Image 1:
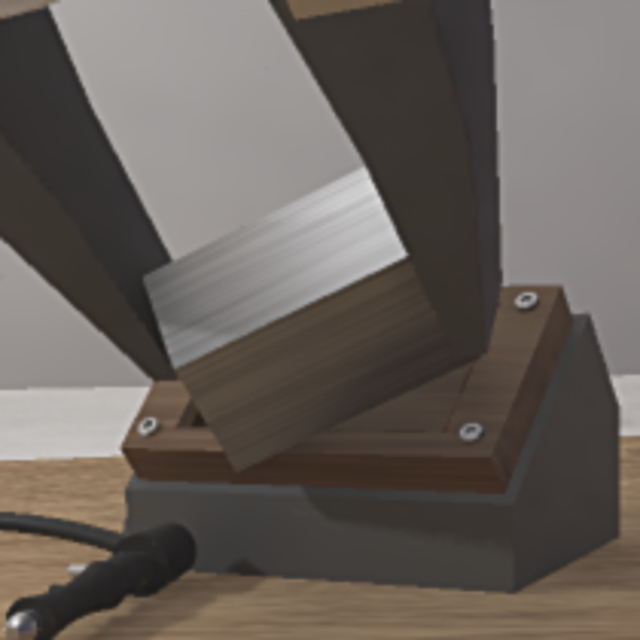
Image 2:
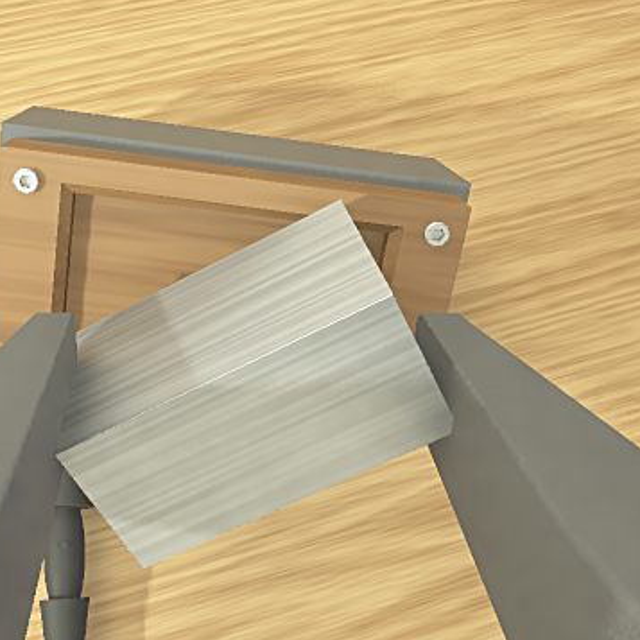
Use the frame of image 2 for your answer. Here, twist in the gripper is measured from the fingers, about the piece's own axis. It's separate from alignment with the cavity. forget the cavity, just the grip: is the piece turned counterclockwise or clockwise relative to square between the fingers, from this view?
counterclockwise
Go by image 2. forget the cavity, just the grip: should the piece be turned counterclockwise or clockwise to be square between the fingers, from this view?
clockwise
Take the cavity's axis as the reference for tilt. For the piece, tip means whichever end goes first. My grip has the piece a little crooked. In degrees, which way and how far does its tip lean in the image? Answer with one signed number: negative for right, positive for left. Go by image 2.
3°
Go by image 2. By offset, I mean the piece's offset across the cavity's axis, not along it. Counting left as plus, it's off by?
-3.1 mm
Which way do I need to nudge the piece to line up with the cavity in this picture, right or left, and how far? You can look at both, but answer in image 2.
Left, 3.1 mm
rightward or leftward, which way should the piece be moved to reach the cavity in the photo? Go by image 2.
leftward
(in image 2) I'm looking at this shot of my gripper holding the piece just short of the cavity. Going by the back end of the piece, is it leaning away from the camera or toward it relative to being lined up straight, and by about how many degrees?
Away from the camera, 8°
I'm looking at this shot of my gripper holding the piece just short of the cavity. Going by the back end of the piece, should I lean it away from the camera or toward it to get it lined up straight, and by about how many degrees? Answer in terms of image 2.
Toward the camera, 8°
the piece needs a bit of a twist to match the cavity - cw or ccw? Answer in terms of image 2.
cw
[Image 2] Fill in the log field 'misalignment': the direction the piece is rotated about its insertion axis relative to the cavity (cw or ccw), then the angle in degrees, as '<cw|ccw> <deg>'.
ccw 36
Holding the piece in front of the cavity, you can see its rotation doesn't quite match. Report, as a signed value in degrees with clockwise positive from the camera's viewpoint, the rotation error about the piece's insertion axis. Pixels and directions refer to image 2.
-36 degrees
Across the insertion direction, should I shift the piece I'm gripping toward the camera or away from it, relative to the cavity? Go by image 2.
I should shift it toward the camera.
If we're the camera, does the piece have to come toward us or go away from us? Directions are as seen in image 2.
toward us
